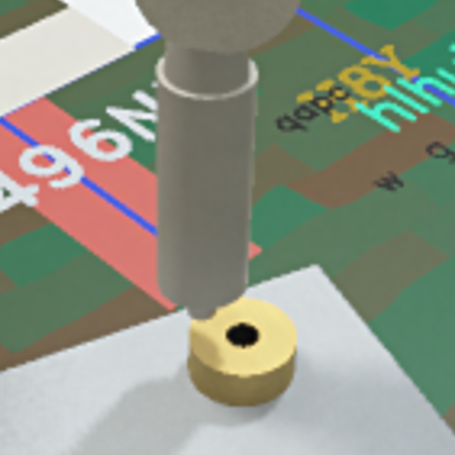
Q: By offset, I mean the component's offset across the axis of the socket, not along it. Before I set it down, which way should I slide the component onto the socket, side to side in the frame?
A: Right
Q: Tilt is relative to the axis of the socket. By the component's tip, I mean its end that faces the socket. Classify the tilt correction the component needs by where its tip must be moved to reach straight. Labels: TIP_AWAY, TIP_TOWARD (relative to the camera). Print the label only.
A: TIP_AWAY
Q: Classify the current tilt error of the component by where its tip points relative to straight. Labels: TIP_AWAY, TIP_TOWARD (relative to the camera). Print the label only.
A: TIP_TOWARD
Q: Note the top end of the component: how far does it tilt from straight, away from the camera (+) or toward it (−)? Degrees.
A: 3°
